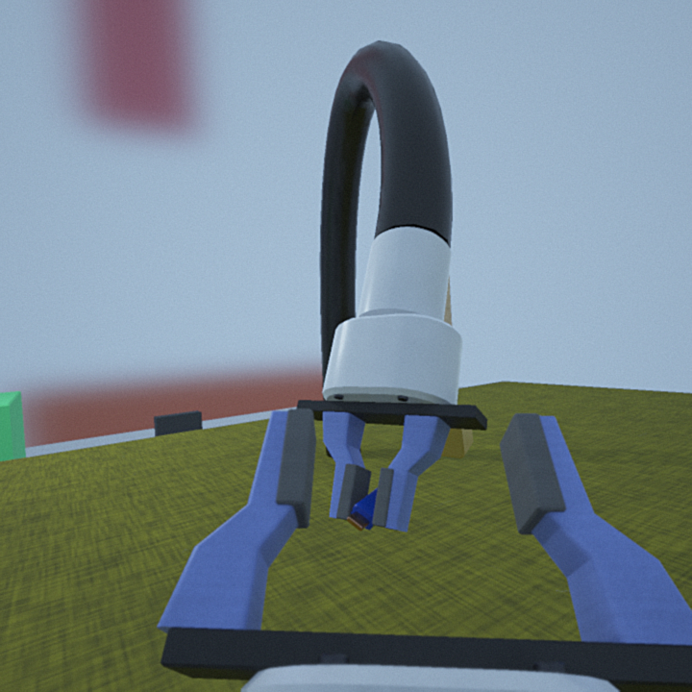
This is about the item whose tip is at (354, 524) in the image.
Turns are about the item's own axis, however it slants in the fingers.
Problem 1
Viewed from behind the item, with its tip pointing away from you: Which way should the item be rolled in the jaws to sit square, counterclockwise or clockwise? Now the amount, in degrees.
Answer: Clockwise, 29°

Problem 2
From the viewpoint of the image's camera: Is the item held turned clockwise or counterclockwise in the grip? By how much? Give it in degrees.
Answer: Clockwise, 29°

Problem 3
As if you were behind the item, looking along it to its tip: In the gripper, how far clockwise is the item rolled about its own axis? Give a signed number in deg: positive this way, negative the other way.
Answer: -29

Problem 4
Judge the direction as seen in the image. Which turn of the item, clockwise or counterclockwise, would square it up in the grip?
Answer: Counterclockwise
